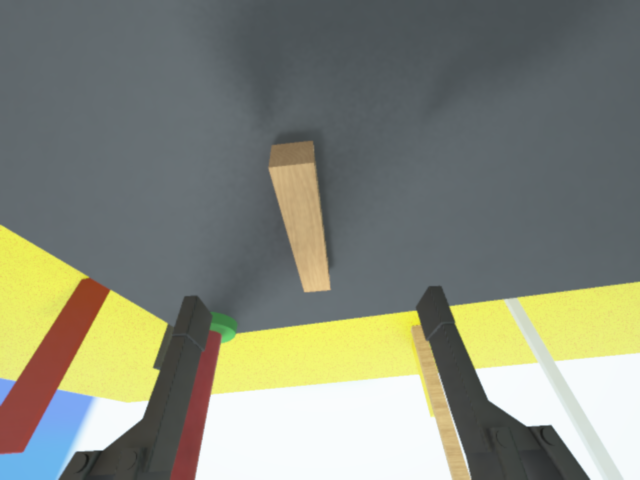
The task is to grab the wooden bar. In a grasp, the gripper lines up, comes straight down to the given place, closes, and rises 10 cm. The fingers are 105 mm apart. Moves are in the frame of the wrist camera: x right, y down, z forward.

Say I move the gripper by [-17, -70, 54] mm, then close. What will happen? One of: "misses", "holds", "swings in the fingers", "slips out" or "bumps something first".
misses

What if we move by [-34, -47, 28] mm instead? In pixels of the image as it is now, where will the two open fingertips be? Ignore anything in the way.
[170, 215] and [346, 209]

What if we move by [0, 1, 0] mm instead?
[206, 307] and [421, 298]

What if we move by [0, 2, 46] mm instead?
[236, 290] and [394, 284]

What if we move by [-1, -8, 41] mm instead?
[232, 276] and [395, 270]
